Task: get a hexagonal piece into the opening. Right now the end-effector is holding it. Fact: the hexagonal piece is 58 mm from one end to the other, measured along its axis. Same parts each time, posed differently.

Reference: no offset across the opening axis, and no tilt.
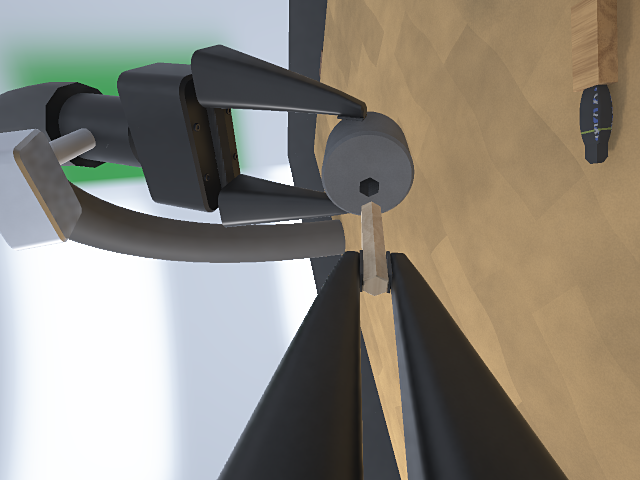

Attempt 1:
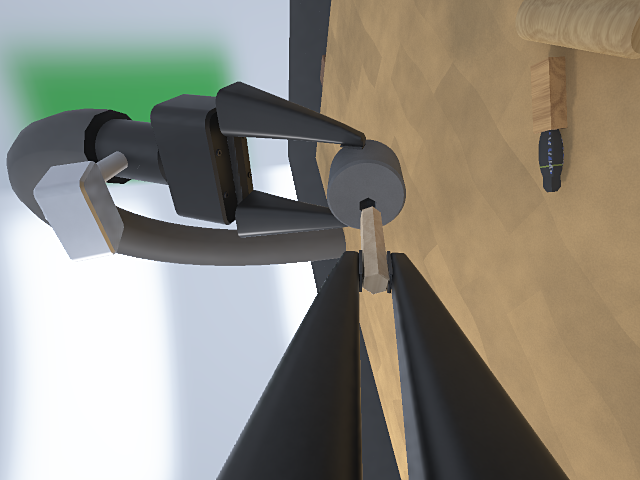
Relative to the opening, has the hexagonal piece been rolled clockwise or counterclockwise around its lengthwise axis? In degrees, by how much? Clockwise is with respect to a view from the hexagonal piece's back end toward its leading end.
7.2° clockwise

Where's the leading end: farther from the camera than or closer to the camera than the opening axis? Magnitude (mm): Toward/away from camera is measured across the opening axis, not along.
23.6 mm closer

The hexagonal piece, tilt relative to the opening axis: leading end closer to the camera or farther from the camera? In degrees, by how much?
4.2° farther

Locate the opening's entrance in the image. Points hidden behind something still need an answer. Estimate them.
x=367, y=205

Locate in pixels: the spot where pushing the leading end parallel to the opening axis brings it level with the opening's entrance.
x=367, y=173

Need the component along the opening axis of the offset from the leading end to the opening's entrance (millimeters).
51.5

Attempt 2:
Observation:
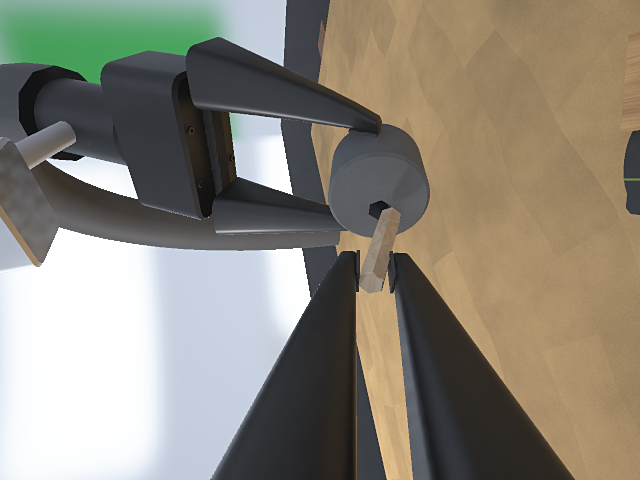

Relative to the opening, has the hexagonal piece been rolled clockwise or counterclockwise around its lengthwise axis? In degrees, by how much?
0.7° clockwise

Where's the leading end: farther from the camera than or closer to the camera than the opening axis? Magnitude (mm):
1.4 mm farther

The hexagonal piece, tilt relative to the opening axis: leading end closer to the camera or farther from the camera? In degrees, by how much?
9.4° farther

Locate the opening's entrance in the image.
x=379, y=210

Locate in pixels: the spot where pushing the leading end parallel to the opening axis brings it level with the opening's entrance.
x=390, y=211

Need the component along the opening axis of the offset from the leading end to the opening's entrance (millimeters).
4.8

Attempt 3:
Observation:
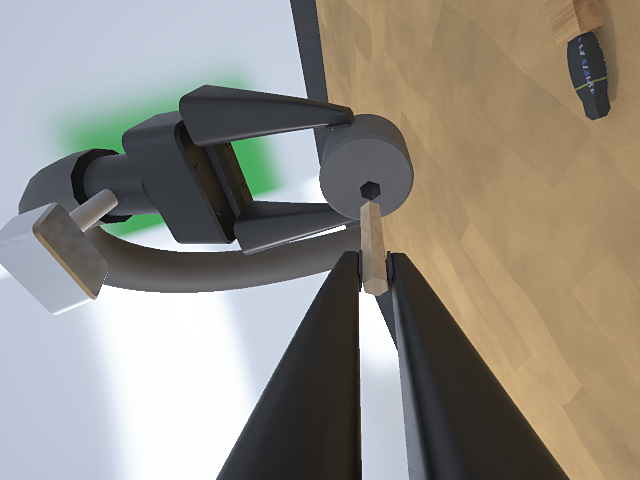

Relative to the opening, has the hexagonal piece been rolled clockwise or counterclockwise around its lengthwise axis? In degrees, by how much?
0.0°

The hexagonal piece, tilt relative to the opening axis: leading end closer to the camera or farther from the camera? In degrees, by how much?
0.3° closer

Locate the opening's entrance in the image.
x=370, y=190

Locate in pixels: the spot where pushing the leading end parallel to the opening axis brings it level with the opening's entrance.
x=369, y=190

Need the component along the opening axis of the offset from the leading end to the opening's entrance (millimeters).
21.3

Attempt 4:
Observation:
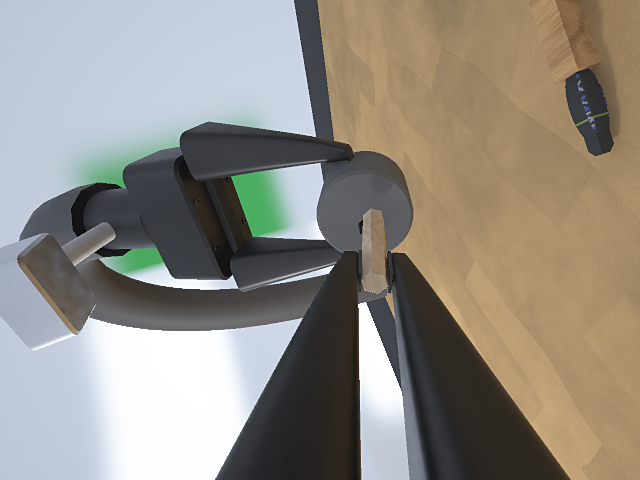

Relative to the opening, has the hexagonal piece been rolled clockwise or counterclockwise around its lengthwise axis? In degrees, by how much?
4.1° counterclockwise

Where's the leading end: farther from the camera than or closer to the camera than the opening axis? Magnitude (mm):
8.5 mm closer

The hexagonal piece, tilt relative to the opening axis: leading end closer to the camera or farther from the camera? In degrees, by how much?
0.5° closer

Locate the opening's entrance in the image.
x=368, y=227

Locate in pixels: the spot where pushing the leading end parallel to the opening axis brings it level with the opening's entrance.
x=373, y=212

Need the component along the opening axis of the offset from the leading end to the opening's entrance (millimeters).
5.7

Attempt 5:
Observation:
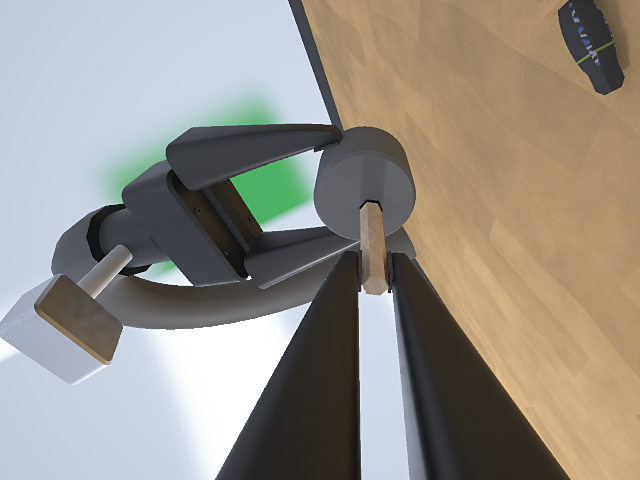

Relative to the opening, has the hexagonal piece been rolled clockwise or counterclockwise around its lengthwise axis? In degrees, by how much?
0.0°

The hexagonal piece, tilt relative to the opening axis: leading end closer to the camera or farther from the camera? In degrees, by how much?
0.0°

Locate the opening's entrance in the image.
x=371, y=209

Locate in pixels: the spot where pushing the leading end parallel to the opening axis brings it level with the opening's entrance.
x=370, y=209

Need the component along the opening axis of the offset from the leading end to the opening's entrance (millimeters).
1.3
